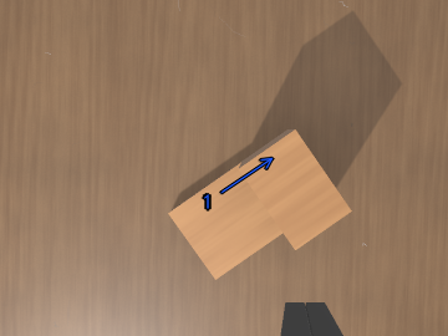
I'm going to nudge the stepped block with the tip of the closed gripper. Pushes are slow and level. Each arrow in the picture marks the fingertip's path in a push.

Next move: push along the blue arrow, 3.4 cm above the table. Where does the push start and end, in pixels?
From [221, 192] to [271, 158]

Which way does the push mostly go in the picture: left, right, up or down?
right

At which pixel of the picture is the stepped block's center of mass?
[276, 191]

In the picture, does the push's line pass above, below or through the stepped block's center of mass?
Above it

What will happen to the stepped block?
It slides, and turns clockwise by about 25° (seen from above).
